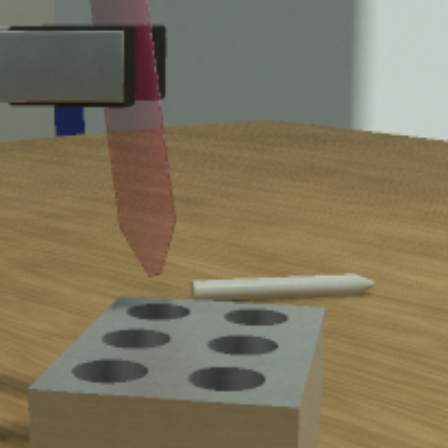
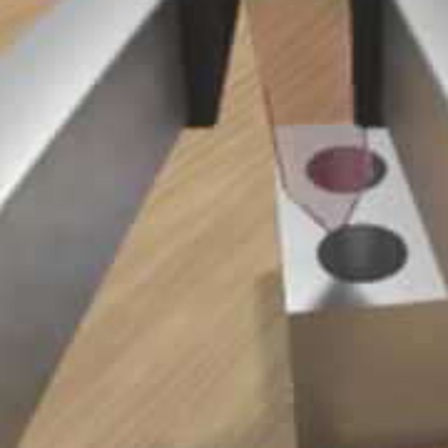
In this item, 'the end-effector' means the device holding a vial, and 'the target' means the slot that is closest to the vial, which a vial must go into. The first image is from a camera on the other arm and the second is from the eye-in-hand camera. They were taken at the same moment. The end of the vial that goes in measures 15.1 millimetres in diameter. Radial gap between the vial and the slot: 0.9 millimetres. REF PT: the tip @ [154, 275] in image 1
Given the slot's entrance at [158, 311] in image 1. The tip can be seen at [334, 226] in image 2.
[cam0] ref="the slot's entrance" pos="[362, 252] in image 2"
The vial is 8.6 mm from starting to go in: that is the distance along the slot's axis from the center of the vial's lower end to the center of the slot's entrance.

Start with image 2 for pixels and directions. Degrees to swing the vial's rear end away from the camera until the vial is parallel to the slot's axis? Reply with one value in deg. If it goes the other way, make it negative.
10
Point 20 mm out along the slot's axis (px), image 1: [158, 237]
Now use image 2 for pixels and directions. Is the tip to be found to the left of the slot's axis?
Yes
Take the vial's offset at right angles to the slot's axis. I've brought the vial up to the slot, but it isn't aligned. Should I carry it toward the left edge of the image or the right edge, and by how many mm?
The right edge, 5 mm
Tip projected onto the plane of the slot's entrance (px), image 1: [154, 306]
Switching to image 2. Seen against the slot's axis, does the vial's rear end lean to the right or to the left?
Left
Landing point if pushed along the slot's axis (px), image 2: [334, 262]
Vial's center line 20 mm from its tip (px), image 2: [321, 147]
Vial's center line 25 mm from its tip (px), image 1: [142, 181]
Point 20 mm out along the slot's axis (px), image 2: [362, 165]
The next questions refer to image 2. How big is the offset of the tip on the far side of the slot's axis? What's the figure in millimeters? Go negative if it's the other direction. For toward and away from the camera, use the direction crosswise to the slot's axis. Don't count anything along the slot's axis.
-3
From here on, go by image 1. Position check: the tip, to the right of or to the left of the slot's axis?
Left
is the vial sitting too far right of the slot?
no
